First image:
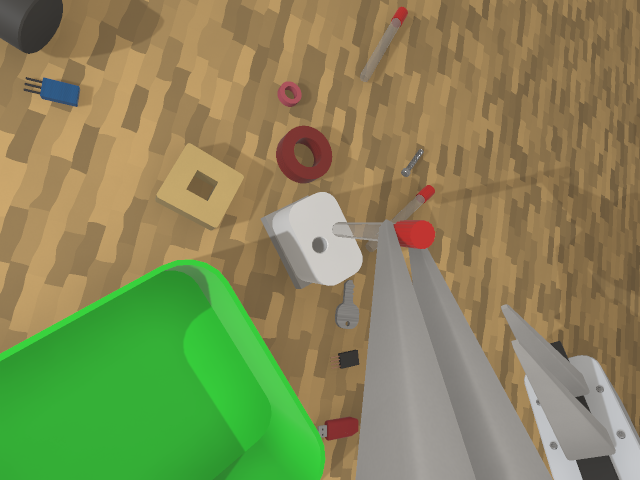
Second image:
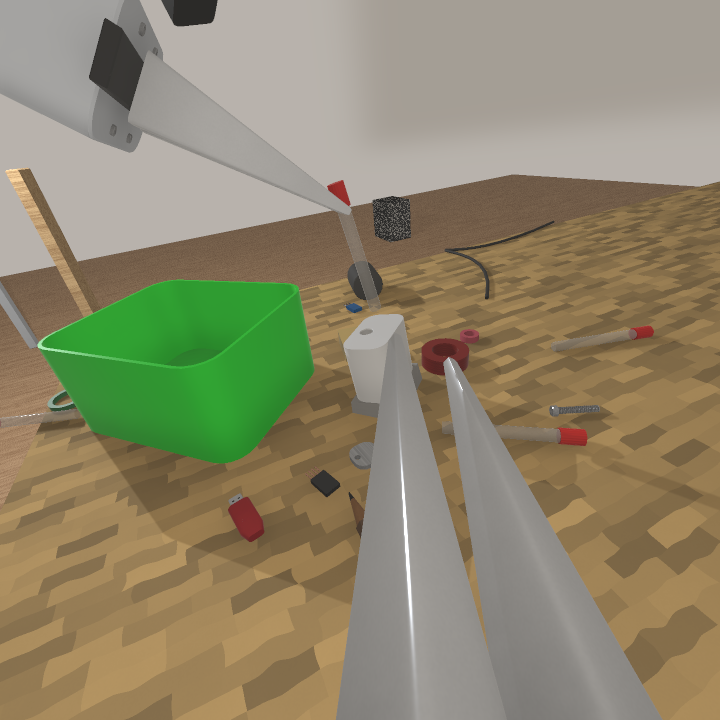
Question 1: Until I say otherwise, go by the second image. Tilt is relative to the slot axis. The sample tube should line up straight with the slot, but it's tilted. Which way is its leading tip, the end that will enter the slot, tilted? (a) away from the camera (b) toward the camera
a
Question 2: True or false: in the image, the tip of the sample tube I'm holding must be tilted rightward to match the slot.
False
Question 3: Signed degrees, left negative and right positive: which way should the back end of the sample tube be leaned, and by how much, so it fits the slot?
+5°
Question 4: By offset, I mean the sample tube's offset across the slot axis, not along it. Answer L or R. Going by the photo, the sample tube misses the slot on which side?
R
